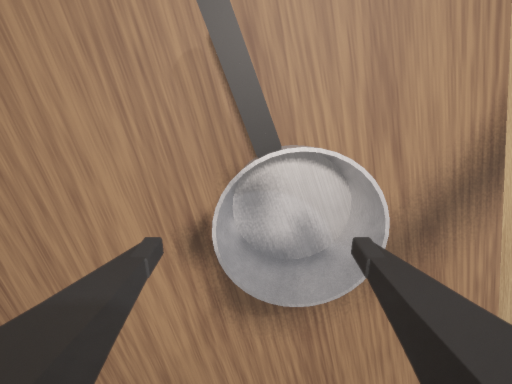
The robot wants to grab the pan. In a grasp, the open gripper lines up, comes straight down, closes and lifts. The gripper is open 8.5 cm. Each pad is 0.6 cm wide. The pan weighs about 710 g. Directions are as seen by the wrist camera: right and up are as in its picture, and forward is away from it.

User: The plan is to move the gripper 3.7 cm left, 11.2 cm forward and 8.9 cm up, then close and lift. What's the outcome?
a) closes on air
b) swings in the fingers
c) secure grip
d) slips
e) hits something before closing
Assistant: e

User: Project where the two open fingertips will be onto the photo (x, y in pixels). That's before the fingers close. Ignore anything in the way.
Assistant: (163, 116) and (263, 116)

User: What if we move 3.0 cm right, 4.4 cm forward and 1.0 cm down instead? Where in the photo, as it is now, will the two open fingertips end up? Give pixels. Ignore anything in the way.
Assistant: (236, 247) and (375, 247)

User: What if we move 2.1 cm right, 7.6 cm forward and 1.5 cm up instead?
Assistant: (226, 205) and (344, 205)

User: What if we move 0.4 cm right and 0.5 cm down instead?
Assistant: (171, 255) and (359, 255)

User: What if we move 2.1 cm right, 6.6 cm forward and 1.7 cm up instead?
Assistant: (226, 202) and (350, 202)

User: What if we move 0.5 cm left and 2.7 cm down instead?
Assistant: (151, 304) and (339, 305)

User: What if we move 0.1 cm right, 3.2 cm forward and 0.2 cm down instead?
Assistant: (183, 238) and (333, 239)

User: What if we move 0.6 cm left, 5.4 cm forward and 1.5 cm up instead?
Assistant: (182, 206) and (314, 206)

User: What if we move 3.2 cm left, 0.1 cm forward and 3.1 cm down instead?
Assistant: (93, 313) and (280, 314)
